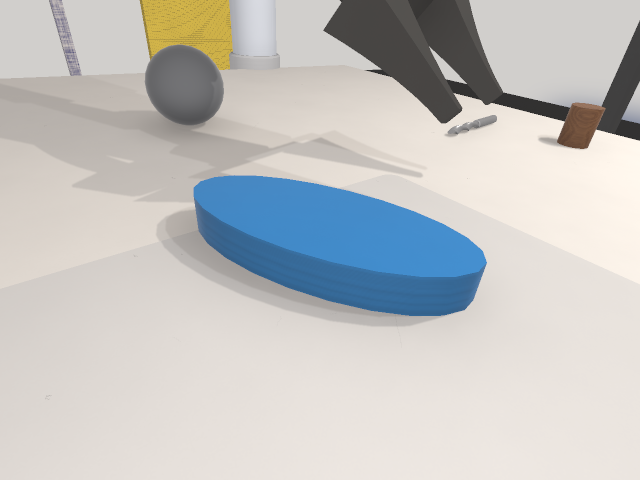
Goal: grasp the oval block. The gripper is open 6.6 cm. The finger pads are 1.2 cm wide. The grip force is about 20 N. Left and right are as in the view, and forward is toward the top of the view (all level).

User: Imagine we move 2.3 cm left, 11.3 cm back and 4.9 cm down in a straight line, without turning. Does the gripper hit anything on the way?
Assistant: Yes.
